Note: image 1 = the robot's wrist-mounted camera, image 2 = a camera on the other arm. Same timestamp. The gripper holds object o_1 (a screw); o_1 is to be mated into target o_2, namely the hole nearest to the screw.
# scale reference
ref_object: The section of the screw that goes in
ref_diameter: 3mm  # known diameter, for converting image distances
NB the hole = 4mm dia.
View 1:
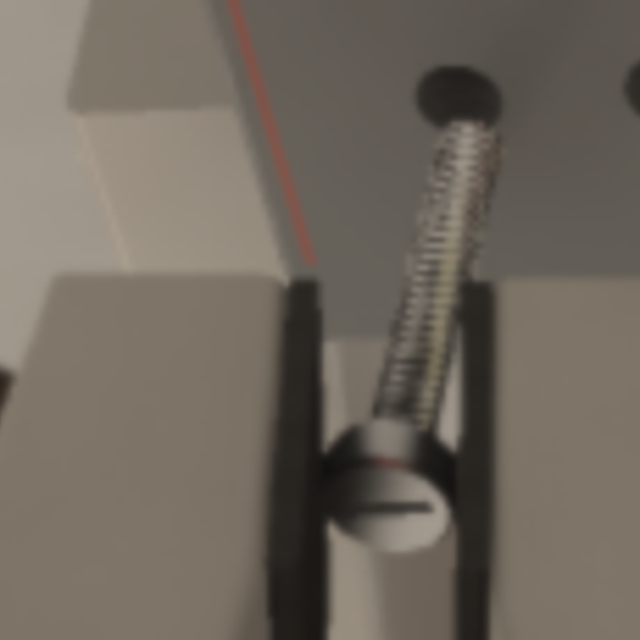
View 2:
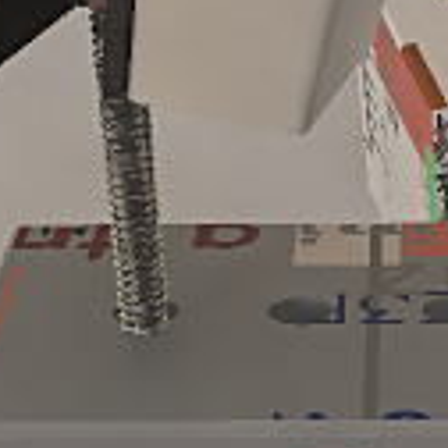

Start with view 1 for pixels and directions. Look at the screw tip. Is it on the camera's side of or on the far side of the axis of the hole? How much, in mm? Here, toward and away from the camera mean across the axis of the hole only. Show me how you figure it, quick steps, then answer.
View 1: tip at [471, 143], hole at [459, 100]
View 2: tip at [144, 324], hole at [146, 311]
Let g be the gap along the axis, d the offset away from view 1's camera, and s the offset to the right in view 1
s ≈ 1.0 mm
In view 1 it looks 1.7 mm out along the axis: 0.64 g + 0.77 d = 1.7
In view 2 it looks -0.8 mm out along the axis: 0.91 g - 0.36 d - 0.21 s = -0.8
Solving: g = 0.2 mm, d = 2.1 mm
So: Far side, 2.1 mm
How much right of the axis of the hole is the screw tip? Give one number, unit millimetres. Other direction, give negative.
+1.0
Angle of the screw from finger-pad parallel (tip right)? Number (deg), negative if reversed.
+8
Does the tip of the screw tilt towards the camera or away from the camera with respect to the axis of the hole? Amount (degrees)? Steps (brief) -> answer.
Tip at [471, 143]
20 mm back along its center line: [396, 464]
If it were straight, that would be at [392, 454]
The difference has a component of 9.2 px away from the camera
At about 16.72 px/mm, that's 9.2 / 16.72 = 0.6 mm
Its back end leans asin(0.6 / 20) = 2° that way, so its tip points towards the camera
So: Towards, 2°
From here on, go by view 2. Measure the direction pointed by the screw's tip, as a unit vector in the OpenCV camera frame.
[0.01, 0.82, 0.58]
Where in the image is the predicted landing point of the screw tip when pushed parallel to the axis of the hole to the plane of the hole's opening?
[144, 327]
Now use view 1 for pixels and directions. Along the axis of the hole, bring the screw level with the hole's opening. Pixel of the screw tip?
[472, 140]
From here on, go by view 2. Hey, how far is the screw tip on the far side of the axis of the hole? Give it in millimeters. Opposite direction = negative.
-2.3
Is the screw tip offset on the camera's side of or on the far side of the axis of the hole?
Camera's side
